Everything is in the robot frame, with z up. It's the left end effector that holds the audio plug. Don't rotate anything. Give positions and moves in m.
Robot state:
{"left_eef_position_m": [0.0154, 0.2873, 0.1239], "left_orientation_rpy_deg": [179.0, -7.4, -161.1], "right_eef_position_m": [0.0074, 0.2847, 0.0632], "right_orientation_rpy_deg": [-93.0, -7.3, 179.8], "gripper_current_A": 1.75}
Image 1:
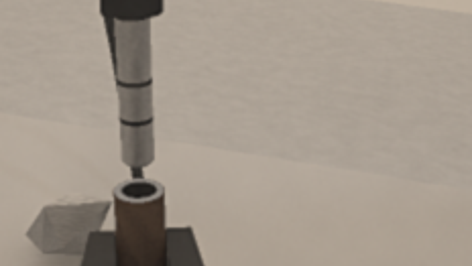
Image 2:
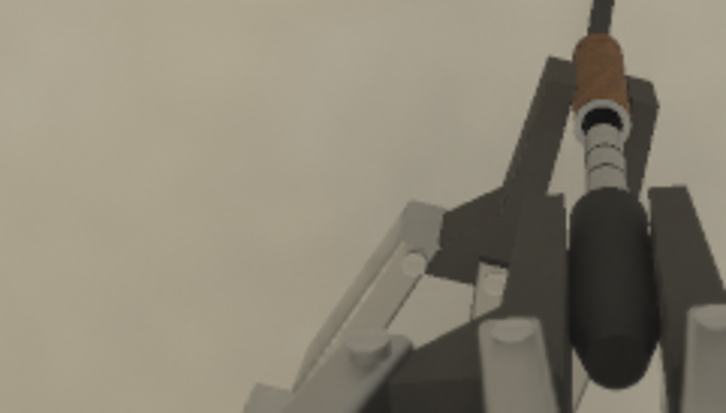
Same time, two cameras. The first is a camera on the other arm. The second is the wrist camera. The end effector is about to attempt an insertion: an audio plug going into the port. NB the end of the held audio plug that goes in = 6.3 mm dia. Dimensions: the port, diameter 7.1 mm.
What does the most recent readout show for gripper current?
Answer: 1.75 A
